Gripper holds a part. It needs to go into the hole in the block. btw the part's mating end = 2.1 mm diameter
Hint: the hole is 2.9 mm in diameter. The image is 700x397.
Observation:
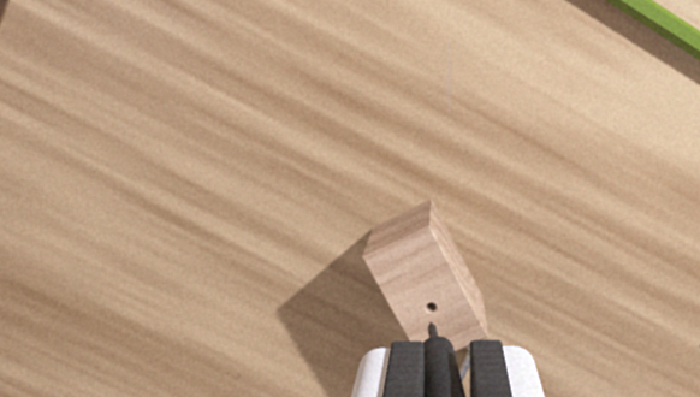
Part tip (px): (430, 322)
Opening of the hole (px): (431, 308)
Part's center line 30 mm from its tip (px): (444, 391)
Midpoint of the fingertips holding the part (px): (446, 368)
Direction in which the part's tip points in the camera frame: [-0.11, -0.22, 0.97]
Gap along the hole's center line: 27.3 mm
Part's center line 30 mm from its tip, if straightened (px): (427, 392)
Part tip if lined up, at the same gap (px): (429, 355)
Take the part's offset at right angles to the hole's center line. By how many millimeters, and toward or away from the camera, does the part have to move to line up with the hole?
8.7 mm away from the camera.
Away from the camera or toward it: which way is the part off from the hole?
toward
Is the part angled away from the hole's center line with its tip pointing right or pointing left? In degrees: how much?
Left, 6°
